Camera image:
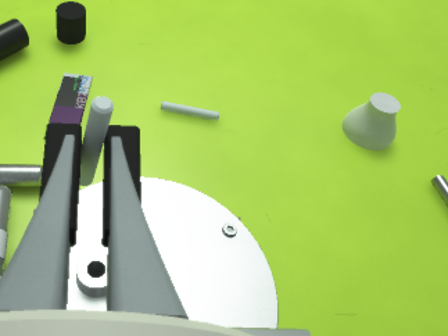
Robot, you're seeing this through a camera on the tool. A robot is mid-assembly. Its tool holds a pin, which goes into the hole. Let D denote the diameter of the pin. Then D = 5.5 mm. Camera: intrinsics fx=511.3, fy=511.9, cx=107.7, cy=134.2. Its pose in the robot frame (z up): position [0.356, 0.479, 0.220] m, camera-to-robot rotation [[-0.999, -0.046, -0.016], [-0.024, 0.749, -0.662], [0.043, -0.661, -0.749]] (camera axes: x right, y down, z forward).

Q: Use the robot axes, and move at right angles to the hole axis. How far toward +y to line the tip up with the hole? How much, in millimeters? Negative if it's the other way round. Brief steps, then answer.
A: Move to the right ≈ 5.0 mm, along [-1.00, -0.02, 0.00]
Move away from the viewer ≈ -4.4 mm, along [0.02, -1.00, 0.00]
y: 5.0 × -0.02 + -4.4 × -1.0 = 4.3 mm
Answer: 4.3
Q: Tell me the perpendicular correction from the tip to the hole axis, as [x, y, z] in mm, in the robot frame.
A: [-5.1, 4.3, 0.0]
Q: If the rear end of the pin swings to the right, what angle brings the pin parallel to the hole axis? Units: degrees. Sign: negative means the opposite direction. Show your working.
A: Tip at (83, 179)
30 mm back along its center line: (100, 115)
If it were straight, that would be at (84, 108)
The difference has a component of 15.9 px to the right
At about 4.03 px/mm, that's 15.9 / 4.03 = 3.9 mm
Its rear end leans asin(3.9 / 30) = 7° that way, so its tip points to the left
Answer: -7
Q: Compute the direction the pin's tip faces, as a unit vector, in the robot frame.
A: [0.13, -0.06, -0.99]
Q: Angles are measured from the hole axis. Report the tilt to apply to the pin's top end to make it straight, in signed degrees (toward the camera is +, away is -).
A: -4°
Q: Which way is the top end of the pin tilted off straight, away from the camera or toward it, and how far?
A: Toward the camera, 4 degrees
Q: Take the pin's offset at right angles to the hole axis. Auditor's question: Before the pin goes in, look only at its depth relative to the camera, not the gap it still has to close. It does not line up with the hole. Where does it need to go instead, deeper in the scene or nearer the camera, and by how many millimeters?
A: Nearer the camera, 4.4 mm
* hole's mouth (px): (96, 269)
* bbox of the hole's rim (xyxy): [86, 260, 105, 278]
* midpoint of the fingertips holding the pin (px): (93, 135)
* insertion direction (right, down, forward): [-0.04, 0.66, 0.75]
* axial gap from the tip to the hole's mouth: 47.5 mm
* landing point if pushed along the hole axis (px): (82, 257)
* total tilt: 8°
